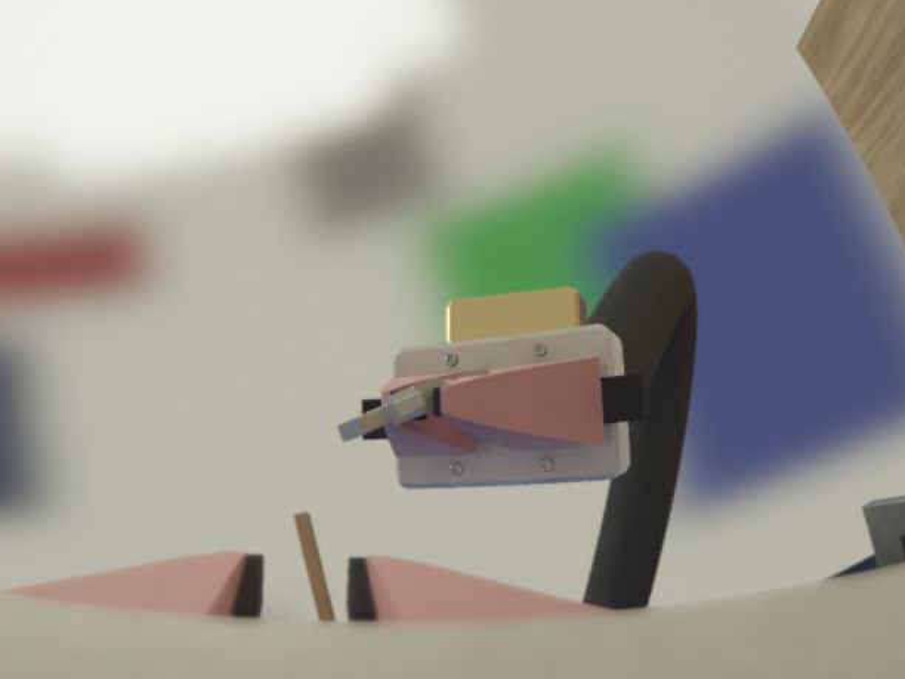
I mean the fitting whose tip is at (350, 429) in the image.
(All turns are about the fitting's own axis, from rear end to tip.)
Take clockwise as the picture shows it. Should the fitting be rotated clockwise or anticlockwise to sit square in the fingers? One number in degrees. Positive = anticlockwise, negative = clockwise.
-15

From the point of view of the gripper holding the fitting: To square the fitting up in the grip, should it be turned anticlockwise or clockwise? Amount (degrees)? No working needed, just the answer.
Anticlockwise, 15°
